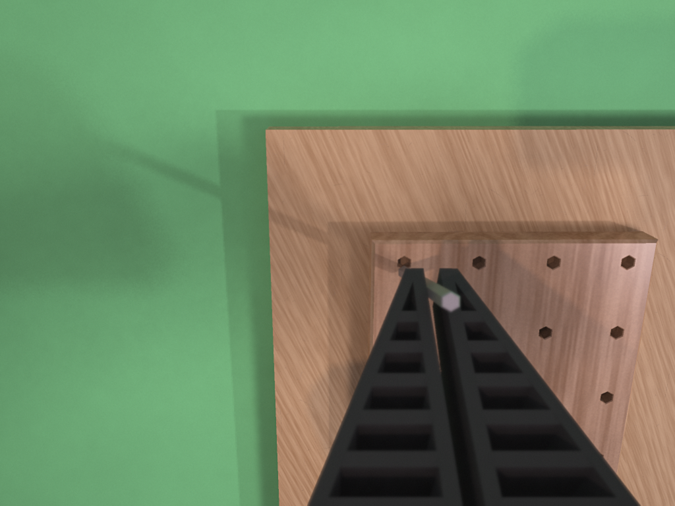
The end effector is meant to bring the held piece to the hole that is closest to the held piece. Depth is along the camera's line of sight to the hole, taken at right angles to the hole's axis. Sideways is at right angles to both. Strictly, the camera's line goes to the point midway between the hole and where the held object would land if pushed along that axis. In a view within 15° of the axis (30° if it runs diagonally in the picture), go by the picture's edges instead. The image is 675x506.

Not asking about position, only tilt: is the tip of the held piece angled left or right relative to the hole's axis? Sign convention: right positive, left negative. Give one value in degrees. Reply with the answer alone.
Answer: -5

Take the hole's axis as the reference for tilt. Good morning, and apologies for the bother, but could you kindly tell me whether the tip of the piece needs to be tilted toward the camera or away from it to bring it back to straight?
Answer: Toward

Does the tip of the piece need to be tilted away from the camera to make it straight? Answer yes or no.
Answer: no

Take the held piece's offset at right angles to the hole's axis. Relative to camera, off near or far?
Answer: Far

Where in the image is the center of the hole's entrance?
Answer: [404, 263]

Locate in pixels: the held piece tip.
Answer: [403, 272]

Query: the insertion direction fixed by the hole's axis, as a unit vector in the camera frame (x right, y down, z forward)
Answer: [-0.01, -0.30, 0.95]

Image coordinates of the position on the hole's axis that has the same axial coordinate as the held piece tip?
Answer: [404, 265]

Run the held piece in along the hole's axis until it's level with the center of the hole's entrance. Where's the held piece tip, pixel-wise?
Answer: [403, 270]
